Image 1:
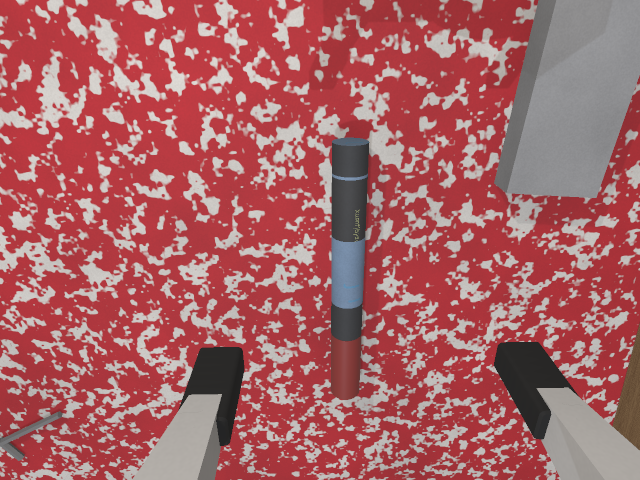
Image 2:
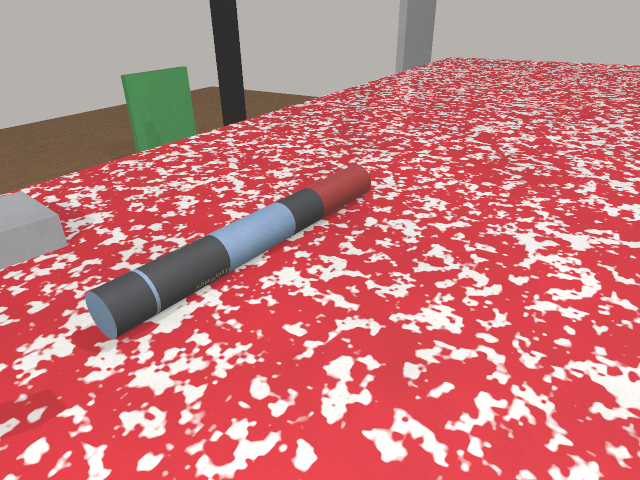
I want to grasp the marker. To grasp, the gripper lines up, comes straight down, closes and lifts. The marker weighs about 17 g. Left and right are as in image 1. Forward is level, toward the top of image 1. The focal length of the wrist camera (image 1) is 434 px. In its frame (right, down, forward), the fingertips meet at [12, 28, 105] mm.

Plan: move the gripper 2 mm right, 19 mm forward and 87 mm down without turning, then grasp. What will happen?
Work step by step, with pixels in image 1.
Open fingertips: [275, 176] and [426, 175]
Their height above the table: 25 mm
Way in: clear.
Between the pads: nothing. They close 9 mm short of it.
Answer: The fingers miss it, and close on air.
